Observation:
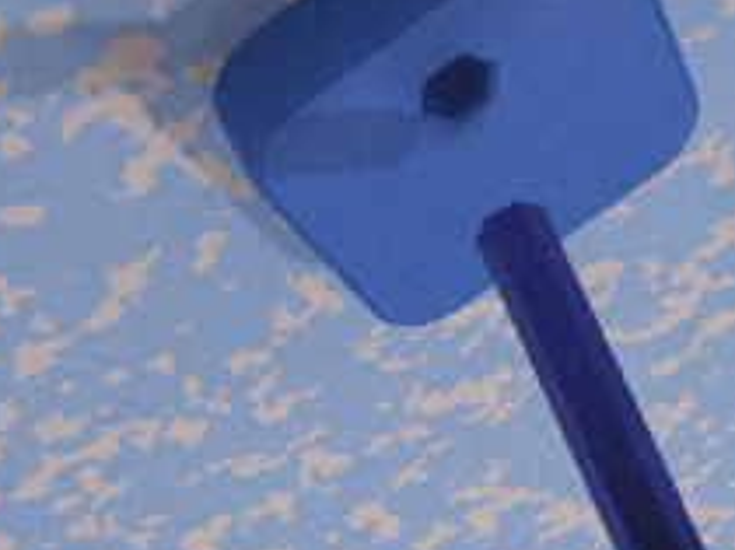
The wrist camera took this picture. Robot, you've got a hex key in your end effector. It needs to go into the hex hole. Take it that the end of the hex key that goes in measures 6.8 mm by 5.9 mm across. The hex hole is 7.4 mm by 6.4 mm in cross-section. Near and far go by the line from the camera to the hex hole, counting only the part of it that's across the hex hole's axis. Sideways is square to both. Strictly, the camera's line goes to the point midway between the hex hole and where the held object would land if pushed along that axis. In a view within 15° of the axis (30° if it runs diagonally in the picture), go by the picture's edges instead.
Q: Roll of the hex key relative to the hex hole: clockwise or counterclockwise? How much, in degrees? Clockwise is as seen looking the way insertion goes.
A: Clockwise, 2 degrees

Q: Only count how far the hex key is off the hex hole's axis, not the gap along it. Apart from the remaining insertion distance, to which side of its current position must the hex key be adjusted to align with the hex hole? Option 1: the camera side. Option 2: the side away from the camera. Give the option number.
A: 1

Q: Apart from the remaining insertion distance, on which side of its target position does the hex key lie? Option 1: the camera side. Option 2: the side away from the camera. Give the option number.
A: 2

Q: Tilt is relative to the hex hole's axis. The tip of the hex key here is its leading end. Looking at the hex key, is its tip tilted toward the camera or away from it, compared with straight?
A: toward

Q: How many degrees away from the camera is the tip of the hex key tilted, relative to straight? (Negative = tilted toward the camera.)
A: -11°

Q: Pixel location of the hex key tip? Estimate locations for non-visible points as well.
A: (507, 219)

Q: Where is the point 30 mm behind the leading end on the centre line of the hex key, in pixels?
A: (644, 516)

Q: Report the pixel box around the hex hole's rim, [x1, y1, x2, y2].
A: [425, 59, 493, 123]

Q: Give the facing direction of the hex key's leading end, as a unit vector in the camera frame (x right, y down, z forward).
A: [-0.35, -0.89, 0.29]

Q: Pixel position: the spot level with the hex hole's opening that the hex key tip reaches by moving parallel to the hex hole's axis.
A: (464, 152)

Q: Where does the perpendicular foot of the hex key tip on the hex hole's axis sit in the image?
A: (504, 160)

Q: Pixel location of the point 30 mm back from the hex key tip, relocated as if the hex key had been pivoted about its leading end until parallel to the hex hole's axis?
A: (670, 475)
